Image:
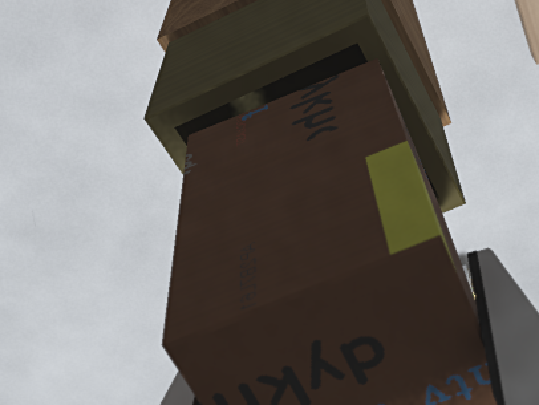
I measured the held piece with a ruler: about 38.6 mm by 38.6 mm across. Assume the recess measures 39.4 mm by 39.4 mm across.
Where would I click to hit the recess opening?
(311, 163)

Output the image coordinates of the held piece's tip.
(321, 175)

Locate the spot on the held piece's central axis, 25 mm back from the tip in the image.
(332, 250)

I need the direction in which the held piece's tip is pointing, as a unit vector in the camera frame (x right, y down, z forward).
[-0.12, -0.42, 0.90]

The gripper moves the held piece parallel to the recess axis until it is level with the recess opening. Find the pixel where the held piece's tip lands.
(320, 168)

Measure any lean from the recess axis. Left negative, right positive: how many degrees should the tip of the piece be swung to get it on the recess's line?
3.3°

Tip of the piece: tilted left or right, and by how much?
Left by 3.3°

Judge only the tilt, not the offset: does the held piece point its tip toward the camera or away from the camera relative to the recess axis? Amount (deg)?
2.4° away

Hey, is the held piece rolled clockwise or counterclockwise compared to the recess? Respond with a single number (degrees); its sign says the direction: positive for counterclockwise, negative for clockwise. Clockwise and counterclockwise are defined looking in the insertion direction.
-4.4

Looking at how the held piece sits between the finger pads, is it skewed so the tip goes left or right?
Left

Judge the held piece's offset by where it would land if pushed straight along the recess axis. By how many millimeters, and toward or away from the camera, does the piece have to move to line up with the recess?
1.1 mm toward the camera.

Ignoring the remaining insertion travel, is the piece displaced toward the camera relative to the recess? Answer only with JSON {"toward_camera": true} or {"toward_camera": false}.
{"toward_camera": false}

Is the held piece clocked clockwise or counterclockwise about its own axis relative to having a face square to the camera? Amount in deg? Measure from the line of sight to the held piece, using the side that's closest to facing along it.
14.8° counterclockwise

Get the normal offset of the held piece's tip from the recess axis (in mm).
2.2
